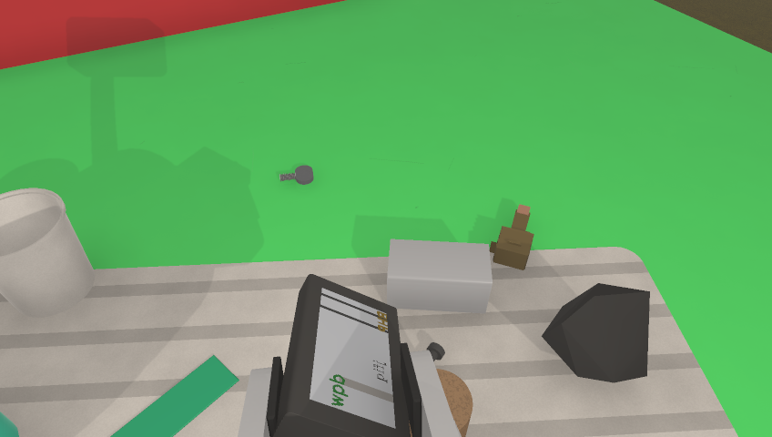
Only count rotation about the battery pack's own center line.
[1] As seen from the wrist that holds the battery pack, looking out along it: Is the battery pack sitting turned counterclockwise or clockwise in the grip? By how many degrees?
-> 30° clockwise
